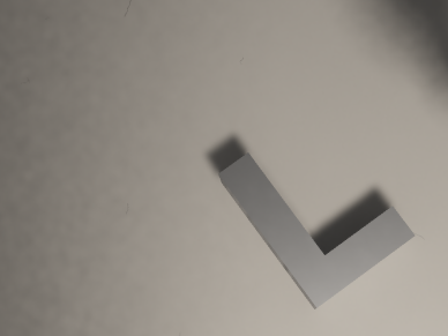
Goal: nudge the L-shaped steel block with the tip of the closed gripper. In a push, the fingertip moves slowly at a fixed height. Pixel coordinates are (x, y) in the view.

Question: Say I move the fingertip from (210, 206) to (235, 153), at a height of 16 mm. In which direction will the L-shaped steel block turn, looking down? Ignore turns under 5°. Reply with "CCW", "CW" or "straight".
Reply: CW
